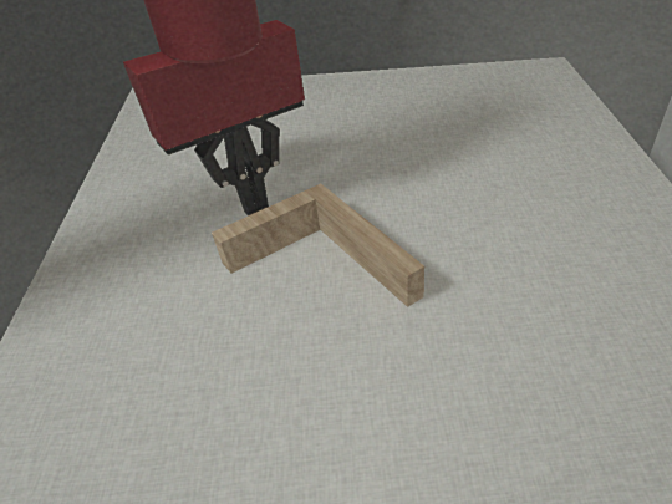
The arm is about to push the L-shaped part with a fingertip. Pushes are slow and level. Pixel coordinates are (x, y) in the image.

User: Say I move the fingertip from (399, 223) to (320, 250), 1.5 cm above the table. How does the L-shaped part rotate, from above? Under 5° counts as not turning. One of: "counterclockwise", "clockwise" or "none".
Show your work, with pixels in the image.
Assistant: In the image, it goes mostly left.
The center of mass is at (325, 237).
The push's line passes below the center of mass.
Pushing left, below the center of mass, turns it clockwise.
Answer: clockwise
